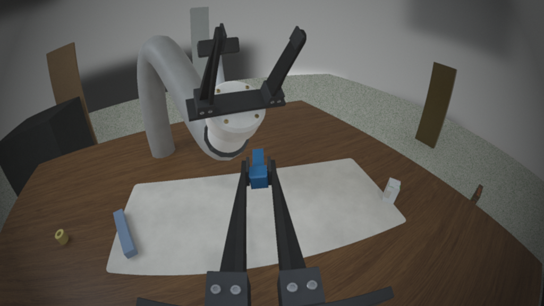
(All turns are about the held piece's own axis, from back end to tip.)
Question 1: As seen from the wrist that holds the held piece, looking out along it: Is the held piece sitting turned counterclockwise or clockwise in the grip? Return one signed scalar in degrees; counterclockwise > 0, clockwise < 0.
5

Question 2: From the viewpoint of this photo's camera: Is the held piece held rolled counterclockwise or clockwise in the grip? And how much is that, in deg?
5° counterclockwise
